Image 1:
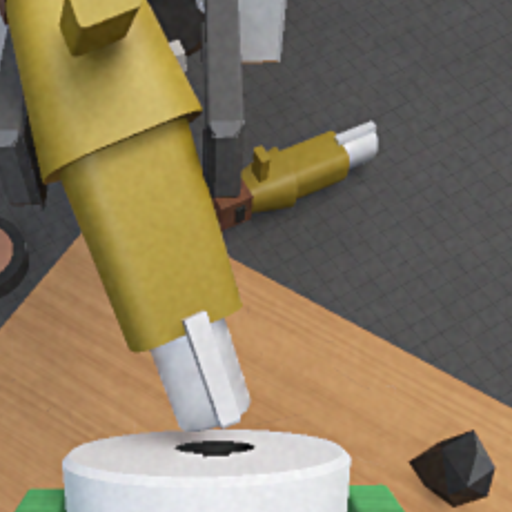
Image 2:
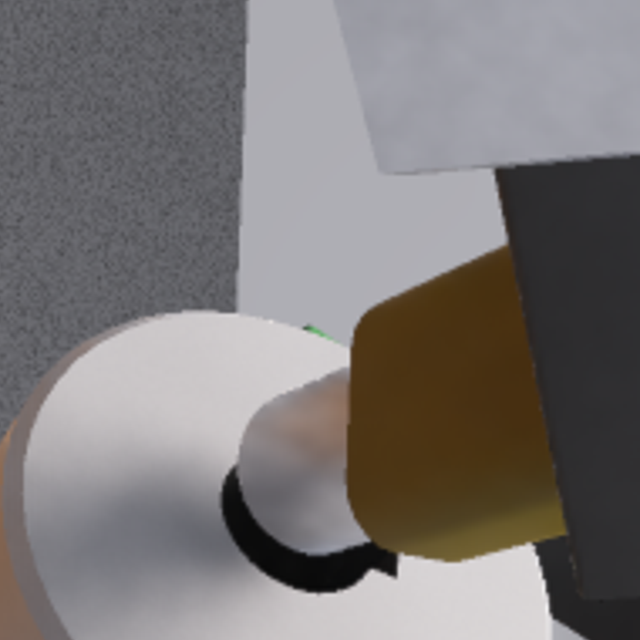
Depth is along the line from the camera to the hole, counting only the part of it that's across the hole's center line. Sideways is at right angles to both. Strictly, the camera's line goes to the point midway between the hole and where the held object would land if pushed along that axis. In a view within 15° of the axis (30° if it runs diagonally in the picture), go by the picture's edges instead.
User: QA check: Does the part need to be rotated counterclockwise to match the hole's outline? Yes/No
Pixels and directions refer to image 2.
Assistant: No
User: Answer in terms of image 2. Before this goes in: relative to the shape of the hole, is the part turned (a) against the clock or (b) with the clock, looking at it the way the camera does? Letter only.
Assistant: a
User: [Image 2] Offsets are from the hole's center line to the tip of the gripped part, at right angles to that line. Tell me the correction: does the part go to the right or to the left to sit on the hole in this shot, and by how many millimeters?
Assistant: To the right, 2.6 millimeters
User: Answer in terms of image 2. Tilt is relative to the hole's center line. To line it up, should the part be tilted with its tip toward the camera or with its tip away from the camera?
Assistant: Tilt it 14° with its tip toward the camera.
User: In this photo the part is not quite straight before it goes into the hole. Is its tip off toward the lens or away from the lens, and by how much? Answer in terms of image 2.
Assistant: Away from the lens, 14°
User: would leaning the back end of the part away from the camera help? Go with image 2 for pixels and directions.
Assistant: yes
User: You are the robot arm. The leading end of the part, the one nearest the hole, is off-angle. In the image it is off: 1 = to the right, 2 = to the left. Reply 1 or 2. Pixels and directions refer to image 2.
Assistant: 2
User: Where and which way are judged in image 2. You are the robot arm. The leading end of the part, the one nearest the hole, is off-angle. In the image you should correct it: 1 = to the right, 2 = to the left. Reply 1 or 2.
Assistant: 1
